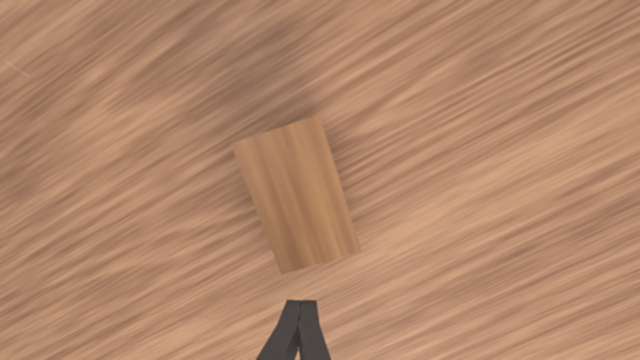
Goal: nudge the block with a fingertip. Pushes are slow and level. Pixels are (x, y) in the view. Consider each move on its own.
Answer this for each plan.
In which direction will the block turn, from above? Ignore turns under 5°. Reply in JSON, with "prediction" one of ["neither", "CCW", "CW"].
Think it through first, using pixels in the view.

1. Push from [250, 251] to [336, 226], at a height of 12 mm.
Center of mass: [301, 191]
Looking along the push, its line passes 22 mm right of the center of mass.
Pushing on the right turns it counterclockwise.
Answer: {"prediction": "CCW"}

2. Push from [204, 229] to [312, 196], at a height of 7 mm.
Center of mass: [301, 191]
Looking along the push, its line passes 5 mm right of the center of mass.
Pushing on the right turns it counterclockwise.
Answer: {"prediction": "CCW"}

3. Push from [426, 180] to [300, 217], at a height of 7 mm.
Center of mass: [301, 191]
Looking along the push, its line passes 14 mm left of the center of mass.
Pushing on the left turns it clockwise.
Answer: {"prediction": "CW"}
